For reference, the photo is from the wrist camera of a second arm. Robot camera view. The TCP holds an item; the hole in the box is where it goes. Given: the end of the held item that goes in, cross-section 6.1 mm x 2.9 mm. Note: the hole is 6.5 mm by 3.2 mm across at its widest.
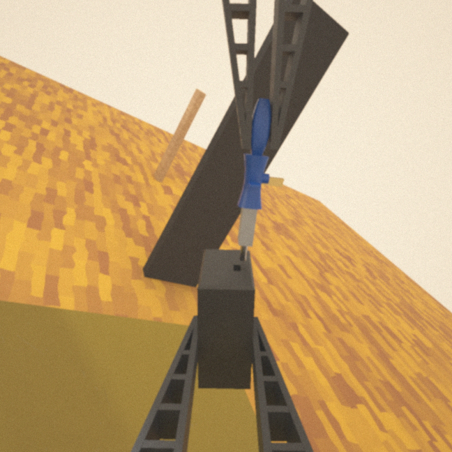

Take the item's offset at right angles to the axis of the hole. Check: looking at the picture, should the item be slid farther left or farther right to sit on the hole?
Farther left
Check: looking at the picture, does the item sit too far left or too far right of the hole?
Too far right
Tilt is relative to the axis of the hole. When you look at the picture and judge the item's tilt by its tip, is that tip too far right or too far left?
The tip is too far left.
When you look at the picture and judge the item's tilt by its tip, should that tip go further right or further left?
The tip should go further right.
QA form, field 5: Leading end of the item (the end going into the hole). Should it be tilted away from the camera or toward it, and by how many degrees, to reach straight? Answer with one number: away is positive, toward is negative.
6°
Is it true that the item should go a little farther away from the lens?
No
